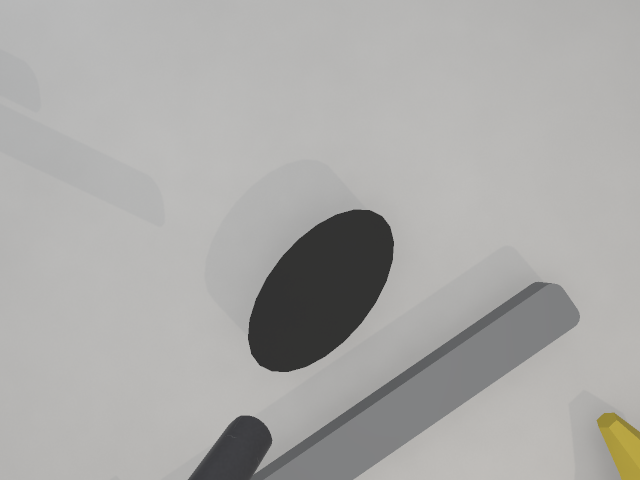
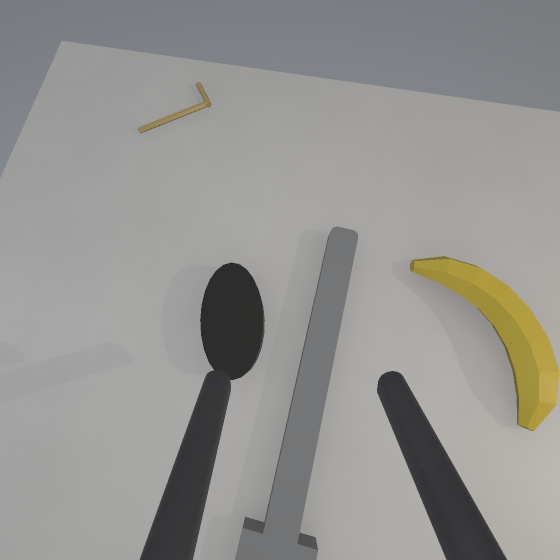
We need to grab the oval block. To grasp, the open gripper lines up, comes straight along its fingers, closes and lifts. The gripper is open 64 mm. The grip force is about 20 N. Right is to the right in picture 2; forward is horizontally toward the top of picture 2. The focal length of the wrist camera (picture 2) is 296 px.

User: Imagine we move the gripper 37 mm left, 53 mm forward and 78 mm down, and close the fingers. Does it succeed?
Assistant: Yes.

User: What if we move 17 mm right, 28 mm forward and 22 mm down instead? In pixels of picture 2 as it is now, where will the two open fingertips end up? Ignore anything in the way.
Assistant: [272, 323] and [392, 324]

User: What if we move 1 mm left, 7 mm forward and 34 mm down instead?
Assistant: [239, 362] and [354, 362]
